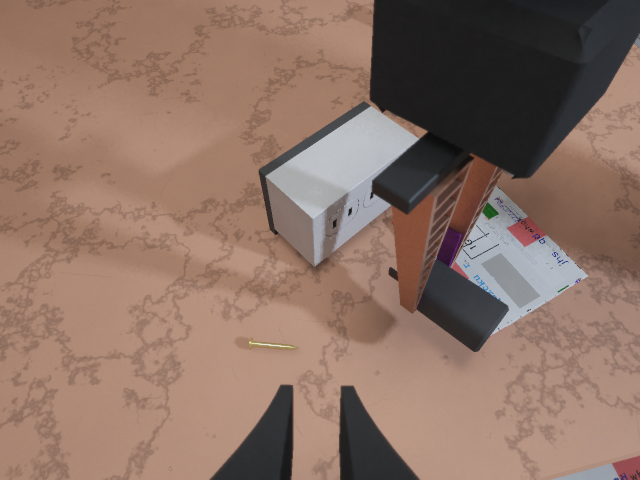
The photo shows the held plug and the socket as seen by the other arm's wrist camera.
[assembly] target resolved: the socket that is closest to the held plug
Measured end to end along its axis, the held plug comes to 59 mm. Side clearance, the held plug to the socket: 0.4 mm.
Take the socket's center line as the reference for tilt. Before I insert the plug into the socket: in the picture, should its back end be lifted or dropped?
Dropped
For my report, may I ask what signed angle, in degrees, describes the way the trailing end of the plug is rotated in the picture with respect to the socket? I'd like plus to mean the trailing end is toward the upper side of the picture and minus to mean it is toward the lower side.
+6°
